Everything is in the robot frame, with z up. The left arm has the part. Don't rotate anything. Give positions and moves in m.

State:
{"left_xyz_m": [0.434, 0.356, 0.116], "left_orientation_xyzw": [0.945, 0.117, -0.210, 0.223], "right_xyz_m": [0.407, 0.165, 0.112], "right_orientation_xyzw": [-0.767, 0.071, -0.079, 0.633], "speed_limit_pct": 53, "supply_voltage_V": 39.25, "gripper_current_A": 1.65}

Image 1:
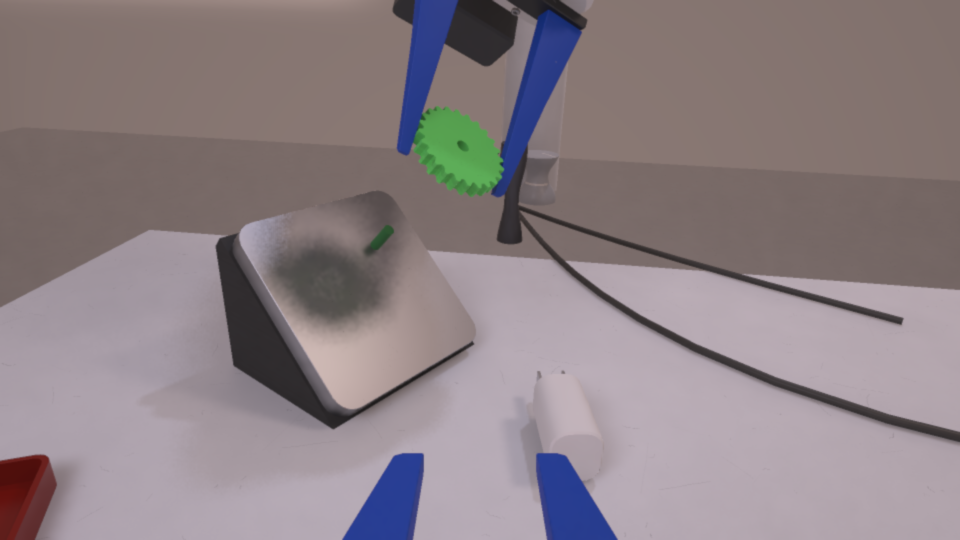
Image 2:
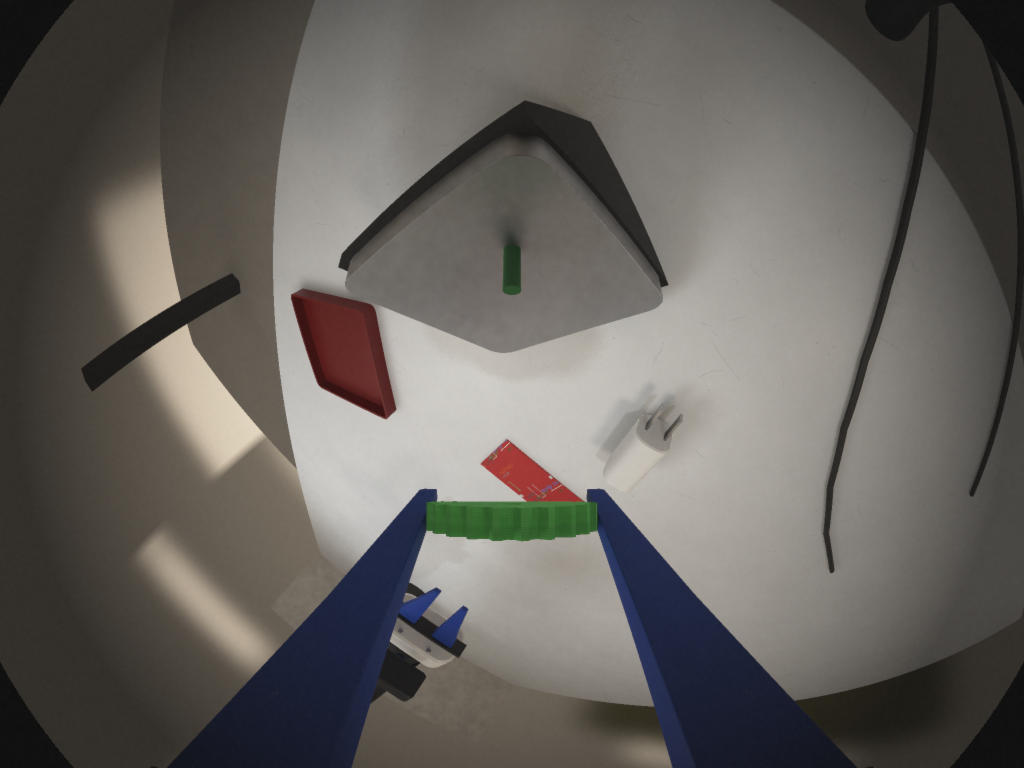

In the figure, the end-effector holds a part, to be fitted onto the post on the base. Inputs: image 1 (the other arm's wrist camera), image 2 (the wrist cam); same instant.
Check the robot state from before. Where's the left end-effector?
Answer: [0.434, 0.356, 0.116]
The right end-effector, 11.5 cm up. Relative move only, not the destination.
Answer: [0.000, 0.000, 0.115]
